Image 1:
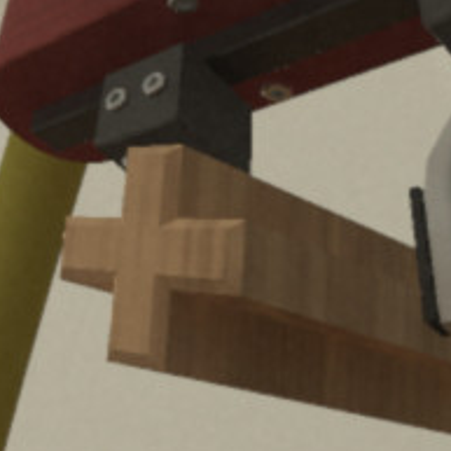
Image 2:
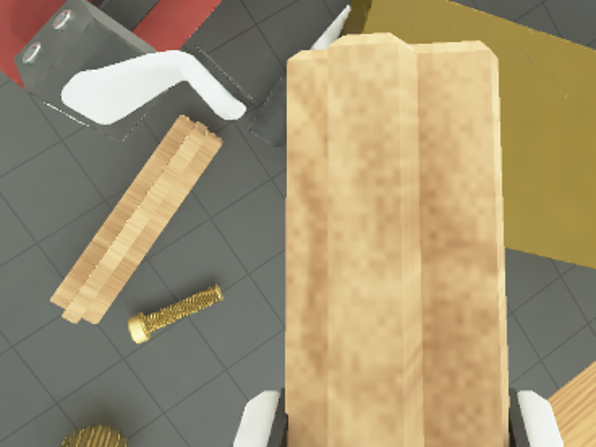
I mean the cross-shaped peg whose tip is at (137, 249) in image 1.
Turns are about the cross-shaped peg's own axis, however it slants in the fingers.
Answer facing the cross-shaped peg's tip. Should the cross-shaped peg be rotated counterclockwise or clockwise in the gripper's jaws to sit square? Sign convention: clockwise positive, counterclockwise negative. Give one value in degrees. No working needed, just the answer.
-14.6

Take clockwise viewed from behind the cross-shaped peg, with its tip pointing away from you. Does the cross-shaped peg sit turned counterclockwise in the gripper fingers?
yes

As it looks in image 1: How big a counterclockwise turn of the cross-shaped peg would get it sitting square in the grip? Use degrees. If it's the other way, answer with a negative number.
+14.6
